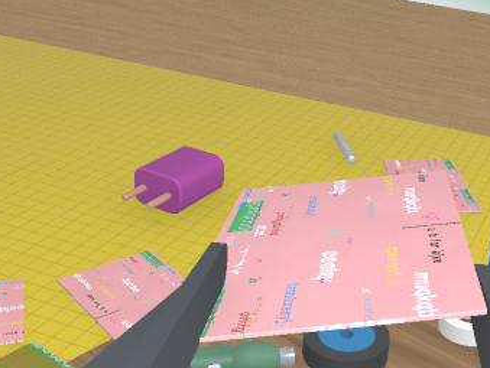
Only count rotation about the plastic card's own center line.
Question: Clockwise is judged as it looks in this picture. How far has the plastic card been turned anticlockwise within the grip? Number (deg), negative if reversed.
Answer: 11
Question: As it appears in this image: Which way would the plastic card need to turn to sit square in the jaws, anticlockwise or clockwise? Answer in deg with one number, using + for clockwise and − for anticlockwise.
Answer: 11
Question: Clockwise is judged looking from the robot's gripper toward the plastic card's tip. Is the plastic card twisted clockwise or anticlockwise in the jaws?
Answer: anticlockwise
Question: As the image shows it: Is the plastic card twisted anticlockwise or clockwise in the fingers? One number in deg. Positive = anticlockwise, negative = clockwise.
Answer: 11
